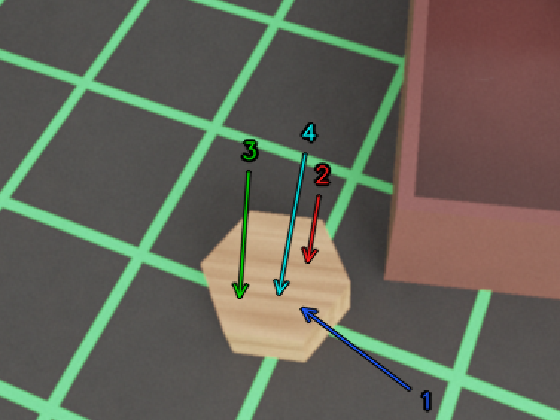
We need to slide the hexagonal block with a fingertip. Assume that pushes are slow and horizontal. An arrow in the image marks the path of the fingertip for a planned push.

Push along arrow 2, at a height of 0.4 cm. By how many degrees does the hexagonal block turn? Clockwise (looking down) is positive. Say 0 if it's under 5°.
11
